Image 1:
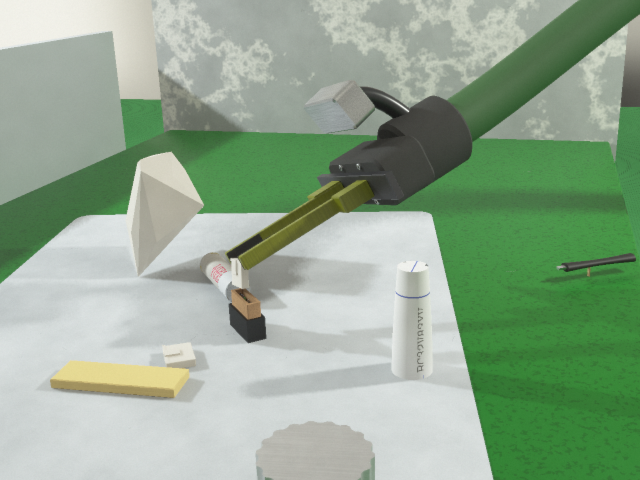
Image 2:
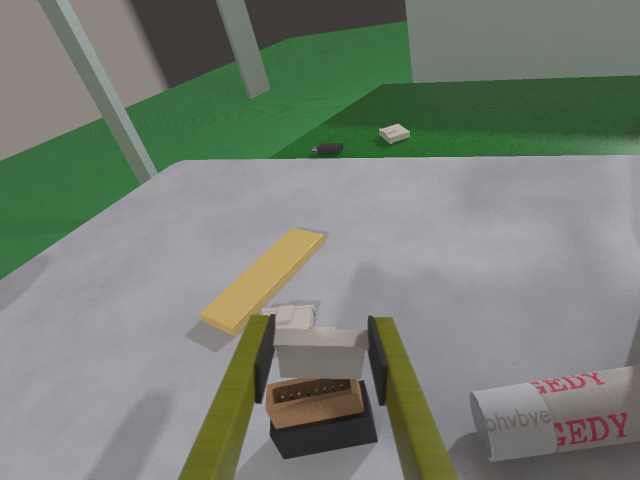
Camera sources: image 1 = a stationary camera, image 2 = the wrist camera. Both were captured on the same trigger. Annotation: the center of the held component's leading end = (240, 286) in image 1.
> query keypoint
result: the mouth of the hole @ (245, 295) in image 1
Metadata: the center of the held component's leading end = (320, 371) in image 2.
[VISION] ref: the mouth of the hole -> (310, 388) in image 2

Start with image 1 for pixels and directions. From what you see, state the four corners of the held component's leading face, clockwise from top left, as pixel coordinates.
(231, 284), (239, 284), (249, 288), (241, 288)

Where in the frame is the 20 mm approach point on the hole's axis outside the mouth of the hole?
(243, 270)

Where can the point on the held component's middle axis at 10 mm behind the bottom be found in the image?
(239, 272)

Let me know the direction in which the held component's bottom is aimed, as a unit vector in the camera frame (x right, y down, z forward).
[0.02, 1.00, 0.07]

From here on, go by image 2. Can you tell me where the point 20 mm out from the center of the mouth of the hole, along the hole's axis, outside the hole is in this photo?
(295, 351)

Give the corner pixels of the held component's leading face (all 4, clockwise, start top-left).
(281, 363), (360, 364), (361, 379), (280, 378)

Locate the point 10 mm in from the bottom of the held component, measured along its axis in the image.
(321, 354)

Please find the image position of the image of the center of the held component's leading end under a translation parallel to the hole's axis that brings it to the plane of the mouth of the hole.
(324, 381)

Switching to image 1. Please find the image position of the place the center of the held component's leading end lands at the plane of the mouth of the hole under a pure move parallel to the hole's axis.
(240, 293)

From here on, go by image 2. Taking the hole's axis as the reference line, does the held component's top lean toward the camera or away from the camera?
Toward

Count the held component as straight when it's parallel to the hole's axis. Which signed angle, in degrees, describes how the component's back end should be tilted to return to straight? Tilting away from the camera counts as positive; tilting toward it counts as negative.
+10.6°

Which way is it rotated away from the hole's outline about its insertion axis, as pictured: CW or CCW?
CW

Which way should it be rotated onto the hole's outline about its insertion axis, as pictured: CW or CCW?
CCW

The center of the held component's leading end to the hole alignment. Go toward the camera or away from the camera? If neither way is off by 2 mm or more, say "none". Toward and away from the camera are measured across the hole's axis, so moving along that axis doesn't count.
none

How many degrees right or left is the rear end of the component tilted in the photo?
10.8° right.

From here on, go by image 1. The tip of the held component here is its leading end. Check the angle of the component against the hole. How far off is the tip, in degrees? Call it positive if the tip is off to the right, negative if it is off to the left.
-2.1°

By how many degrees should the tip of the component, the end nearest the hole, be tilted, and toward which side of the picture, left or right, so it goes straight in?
2.1° to the right
